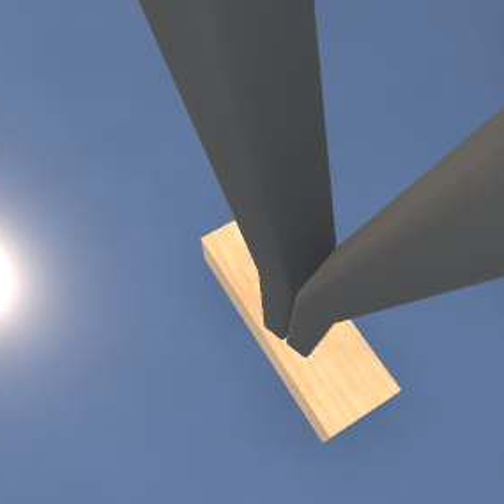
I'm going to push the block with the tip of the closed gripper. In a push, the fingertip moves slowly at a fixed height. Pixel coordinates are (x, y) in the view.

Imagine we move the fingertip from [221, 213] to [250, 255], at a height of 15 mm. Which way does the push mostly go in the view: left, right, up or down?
down

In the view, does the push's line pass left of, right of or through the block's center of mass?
Through it

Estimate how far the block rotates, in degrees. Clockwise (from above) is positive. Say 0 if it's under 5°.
0
